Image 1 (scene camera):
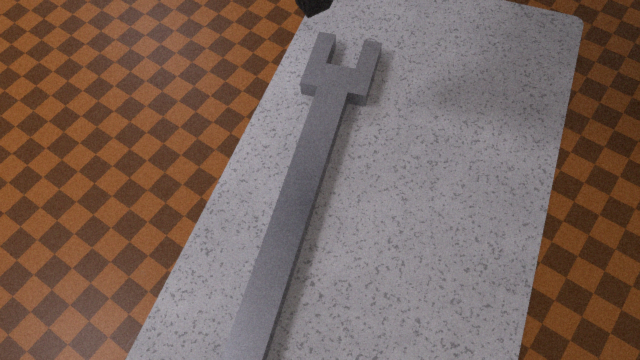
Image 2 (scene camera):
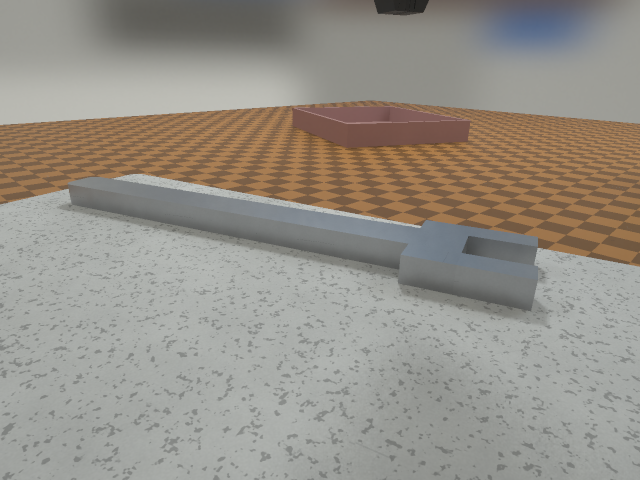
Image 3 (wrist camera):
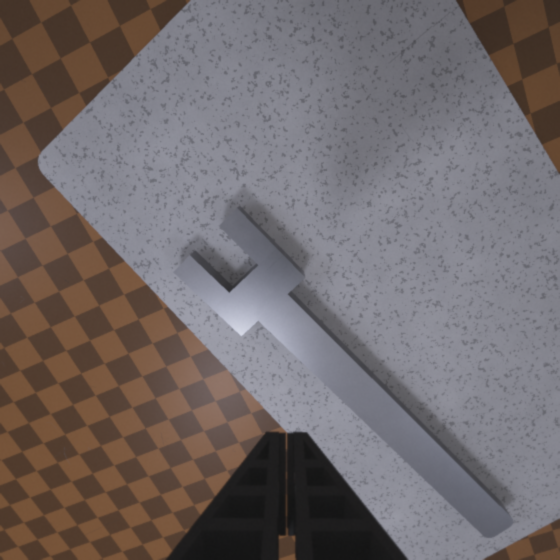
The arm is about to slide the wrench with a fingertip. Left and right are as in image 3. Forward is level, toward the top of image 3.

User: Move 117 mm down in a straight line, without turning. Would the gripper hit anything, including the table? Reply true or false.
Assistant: true
